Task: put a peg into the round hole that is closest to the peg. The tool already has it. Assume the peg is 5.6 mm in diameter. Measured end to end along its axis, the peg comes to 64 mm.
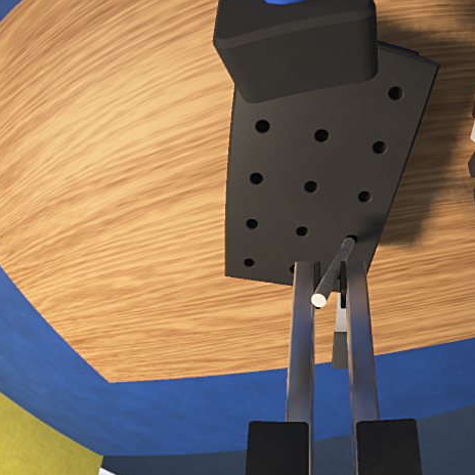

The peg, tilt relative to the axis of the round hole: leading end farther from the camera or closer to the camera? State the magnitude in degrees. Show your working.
Leading end at (349, 242)
50 mm back along its center line: (327, 283)
If it were straight, that would be at (355, 310)
The difference has a component of 24.0 px closer to the camera
At about 1.67 px/mm, that's 24.0 / 1.67 = 14.4 mm
Its back end leans asin(14.4 / 50) = 17° that way, so its leading end points farther from the camera
So: farther, 17 degrees
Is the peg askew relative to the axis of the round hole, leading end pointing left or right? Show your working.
Leading end at (349, 242)
50 mm back along its center line: (327, 283)
If it were straight, that would be at (355, 310)
The difference has a component of 24.4 px left
At about 2.38 px/mm, that's 24.4 / 2.38 = 10.3 mm
Its back end leans asin(10.3 / 50) = 12° that way, so its leading end points right
So: right
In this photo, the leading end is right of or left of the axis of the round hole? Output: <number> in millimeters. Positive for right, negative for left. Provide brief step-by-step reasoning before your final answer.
Leading end at (349, 242), round hole at (351, 239)
Gap along the axis ≈ 1.1 mm
Pushed straight in, it lands at (349, 241)
Its miss has a component of 2.6 px left
Scale that way ≈ 1.85 px/mm
Offset = 2.6 / 1.85 = 1.4 mm
So: -1.4
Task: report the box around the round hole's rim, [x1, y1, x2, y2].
[346, 235, 357, 244]
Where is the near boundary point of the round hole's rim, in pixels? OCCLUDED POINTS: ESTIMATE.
(351, 235)
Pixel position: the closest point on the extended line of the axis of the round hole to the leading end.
(352, 241)
